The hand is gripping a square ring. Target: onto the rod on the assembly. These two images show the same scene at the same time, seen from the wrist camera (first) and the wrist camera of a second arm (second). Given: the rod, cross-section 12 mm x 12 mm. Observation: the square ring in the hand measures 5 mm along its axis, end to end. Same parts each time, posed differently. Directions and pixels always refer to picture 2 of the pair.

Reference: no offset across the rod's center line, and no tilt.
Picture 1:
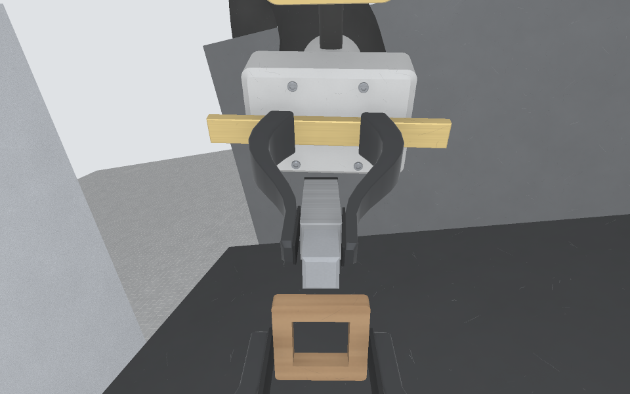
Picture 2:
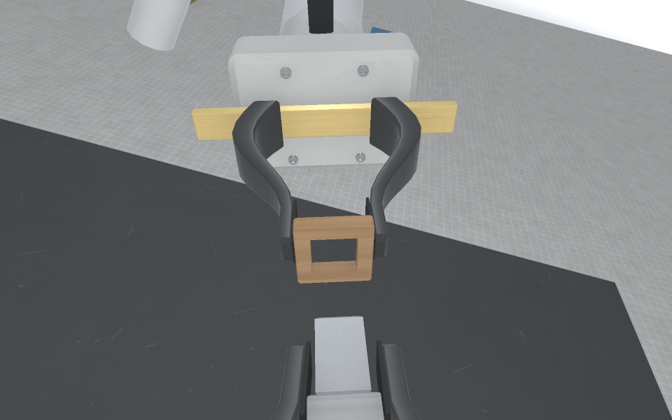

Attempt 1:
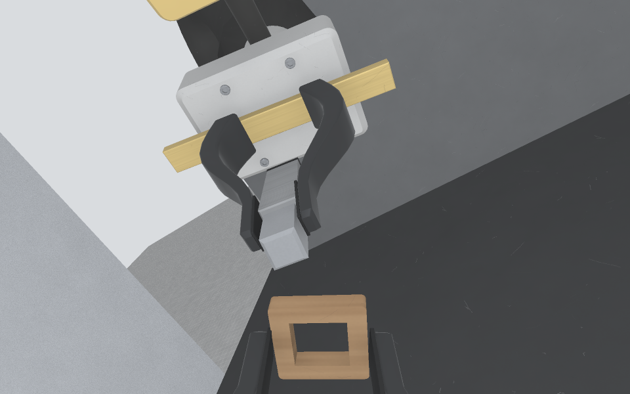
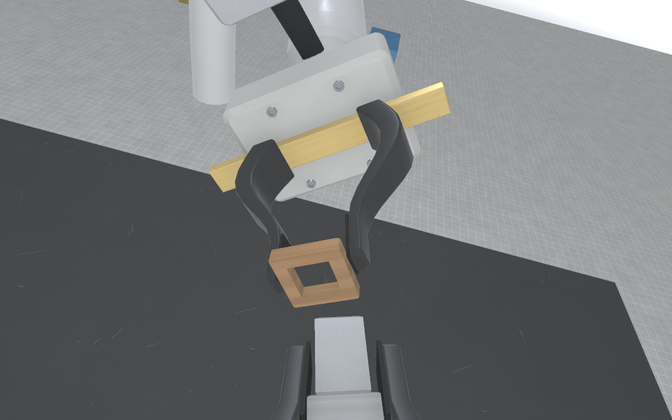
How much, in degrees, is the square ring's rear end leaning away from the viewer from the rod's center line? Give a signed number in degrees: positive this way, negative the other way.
1
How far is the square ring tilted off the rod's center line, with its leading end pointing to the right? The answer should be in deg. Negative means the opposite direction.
-7
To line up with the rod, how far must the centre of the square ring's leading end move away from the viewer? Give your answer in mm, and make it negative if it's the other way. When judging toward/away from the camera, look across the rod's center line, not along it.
-12
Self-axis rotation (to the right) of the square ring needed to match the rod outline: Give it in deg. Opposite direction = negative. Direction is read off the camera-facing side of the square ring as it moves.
17
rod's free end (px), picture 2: (338, 328)

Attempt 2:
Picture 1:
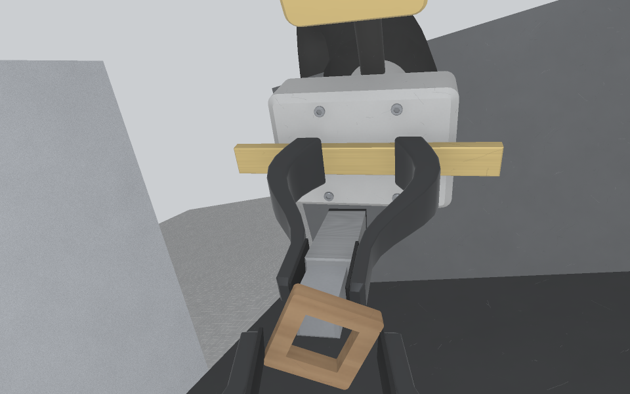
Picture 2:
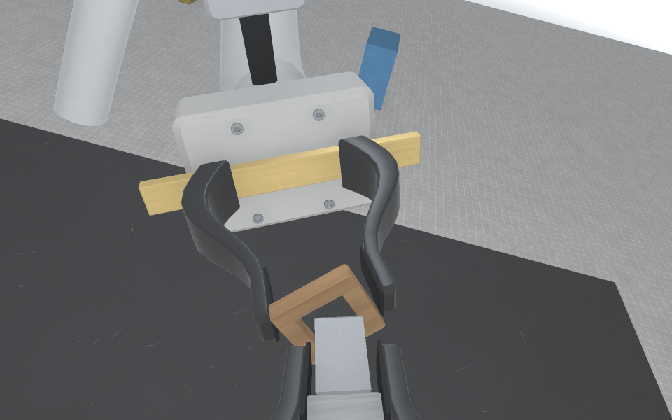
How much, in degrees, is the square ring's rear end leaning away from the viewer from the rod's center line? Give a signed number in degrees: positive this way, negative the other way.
6
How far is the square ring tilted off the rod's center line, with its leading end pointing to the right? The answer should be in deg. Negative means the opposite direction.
10
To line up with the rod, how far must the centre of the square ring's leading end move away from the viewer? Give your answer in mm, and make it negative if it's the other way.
-1
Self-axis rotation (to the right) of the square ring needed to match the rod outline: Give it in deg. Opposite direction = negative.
26
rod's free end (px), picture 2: (338, 328)
